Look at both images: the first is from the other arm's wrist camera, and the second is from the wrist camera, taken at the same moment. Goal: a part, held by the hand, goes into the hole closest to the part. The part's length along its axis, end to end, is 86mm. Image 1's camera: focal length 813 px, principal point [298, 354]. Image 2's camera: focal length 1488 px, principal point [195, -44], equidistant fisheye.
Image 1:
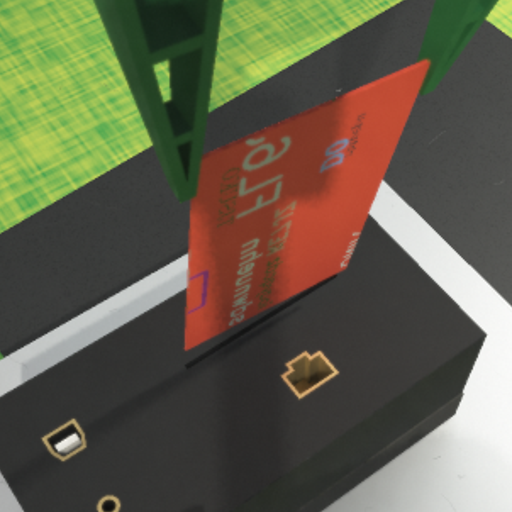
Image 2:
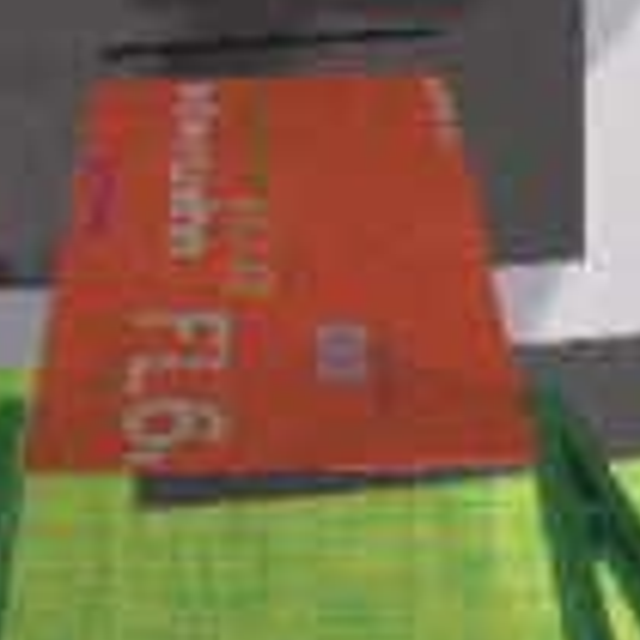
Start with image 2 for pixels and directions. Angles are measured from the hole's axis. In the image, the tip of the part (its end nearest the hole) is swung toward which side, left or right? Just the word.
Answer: left
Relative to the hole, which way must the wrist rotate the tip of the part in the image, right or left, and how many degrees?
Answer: Right, 5 degrees
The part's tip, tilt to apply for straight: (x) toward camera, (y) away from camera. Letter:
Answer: y
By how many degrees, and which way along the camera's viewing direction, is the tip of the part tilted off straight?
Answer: 8° toward the camera
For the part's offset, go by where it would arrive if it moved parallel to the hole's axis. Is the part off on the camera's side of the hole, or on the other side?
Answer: the other side
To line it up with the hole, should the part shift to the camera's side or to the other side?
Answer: the camera's side
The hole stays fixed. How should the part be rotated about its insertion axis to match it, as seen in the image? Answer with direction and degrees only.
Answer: counterclockwise 3 degrees
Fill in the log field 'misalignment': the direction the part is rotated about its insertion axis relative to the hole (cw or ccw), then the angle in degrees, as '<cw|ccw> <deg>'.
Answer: cw 3
